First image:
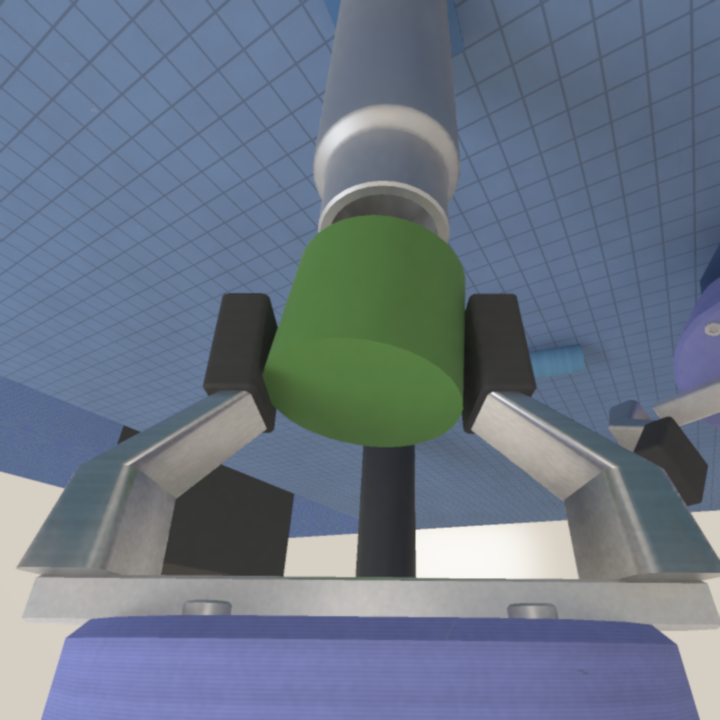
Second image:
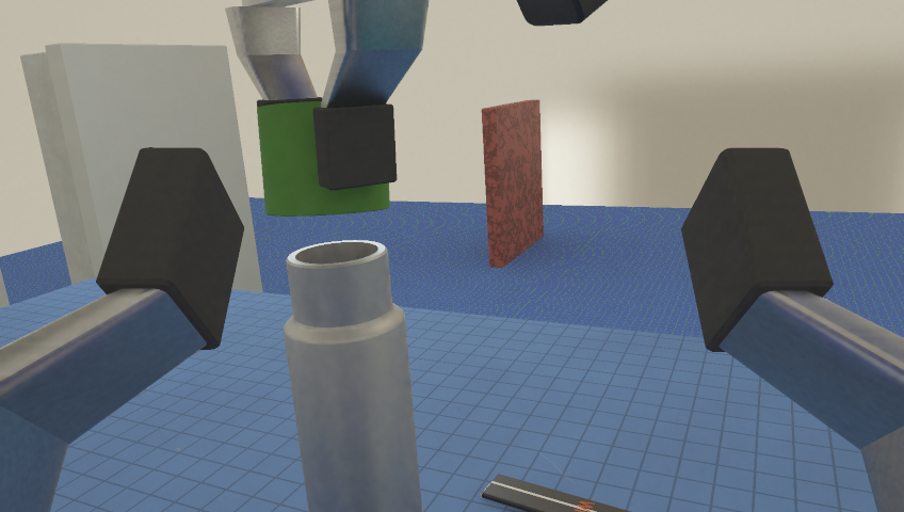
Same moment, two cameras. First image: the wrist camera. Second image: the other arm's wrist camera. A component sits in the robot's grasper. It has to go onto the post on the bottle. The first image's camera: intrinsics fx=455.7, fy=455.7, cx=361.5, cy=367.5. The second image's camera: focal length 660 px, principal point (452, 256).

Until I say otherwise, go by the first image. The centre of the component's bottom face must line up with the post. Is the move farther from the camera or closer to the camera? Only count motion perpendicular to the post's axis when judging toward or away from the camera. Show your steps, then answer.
The first image: leading end at (380, 285), post at (383, 239)
The second image: leading end at (329, 210), post at (337, 252)
Let g be the gap along the axis, d the offset away from the first image's camera, and s the offset to the right in the first image
s ≈ -0.1 mm
In the first image it looks 9.7 mm out along the axis: 0.69 g + 0.72 d = 9.7
In the second image it looks 12.5 mm out along the axis: 0.97 g - 0.09 d - 0.23 s = 12.5
Solving: g = 13.0 mm, d = 1.1 mm
Answer: Closer
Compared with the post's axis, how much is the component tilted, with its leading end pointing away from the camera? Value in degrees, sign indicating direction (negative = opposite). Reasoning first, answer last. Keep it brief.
If it were straight, the component would be seen about 49° from end-on
It's seen about 45° from end-on
Its rear end leans 49 - 45 = 4° closer to the camera, so its leading end points farther from the camera
Answer: 4
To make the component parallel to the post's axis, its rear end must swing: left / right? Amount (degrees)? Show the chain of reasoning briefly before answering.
Leading end at (380, 285)
20 mm back along its center line: (368, 357)
If it were straight, that would be at (377, 363)
The difference has a component of 9.3 px left
At about 5.13 px/mm, that's 9.3 / 5.13 = 1.8 mm
Its rear end leans asin(1.8 / 20) = 5° that way, so its leading end points right
Answer: Right, 5 degrees
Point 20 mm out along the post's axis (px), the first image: (380, 307)
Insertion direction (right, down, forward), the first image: [0.06, -0.86, 0.51]
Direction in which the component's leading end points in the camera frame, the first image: [0.15, -0.81, 0.57]
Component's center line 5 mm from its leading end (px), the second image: (327, 193)
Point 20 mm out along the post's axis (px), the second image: (329, 186)
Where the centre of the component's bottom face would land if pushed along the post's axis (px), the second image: (333, 252)
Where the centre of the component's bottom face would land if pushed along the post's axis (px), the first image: (382, 242)
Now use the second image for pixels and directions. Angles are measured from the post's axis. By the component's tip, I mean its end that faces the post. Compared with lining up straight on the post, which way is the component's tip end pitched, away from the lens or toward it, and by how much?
Toward the lens, 7°
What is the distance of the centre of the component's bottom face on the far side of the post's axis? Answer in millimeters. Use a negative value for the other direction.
-0.3
